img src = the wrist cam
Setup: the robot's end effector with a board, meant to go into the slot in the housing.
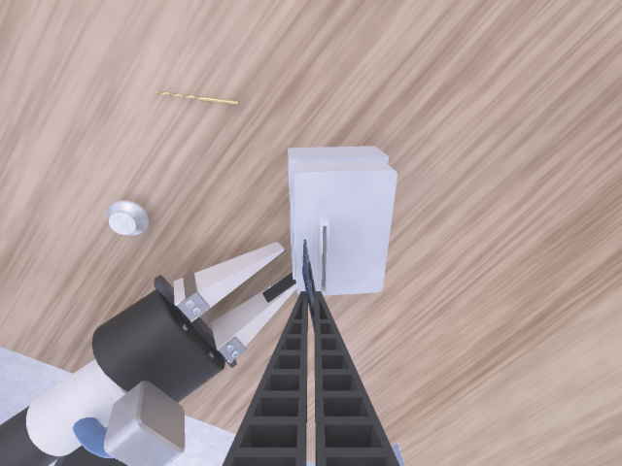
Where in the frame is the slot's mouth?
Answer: (324, 260)

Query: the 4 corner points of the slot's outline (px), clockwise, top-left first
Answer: (323, 226), (326, 226), (325, 291), (321, 291)

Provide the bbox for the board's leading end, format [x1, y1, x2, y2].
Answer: [303, 239, 317, 300]

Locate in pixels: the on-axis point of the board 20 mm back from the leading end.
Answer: (310, 289)

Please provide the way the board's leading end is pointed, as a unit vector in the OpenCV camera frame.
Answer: [0.00, -0.46, 0.89]

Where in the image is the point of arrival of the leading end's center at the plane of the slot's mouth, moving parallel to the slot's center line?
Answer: (310, 271)

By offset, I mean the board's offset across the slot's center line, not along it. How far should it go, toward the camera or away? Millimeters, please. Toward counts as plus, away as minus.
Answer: +6.2 mm

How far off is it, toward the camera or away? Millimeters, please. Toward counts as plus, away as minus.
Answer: -6.2 mm

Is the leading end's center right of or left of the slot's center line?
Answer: Left

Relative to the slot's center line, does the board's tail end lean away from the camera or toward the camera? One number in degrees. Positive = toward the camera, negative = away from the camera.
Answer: +1.1

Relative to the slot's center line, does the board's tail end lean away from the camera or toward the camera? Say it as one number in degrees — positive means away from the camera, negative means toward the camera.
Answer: -1.1

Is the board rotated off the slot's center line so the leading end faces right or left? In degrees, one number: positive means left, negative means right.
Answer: -5.5

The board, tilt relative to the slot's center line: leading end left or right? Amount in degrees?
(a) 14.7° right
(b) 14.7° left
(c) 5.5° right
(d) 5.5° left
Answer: c

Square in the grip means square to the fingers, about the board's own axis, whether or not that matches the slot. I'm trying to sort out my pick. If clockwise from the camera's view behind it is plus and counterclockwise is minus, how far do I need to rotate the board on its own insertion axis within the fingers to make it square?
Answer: 8.8°

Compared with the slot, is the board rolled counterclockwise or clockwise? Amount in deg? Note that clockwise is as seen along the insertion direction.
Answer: Counterclockwise, 8.8°

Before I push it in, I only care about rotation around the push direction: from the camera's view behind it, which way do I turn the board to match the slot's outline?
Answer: Clockwise
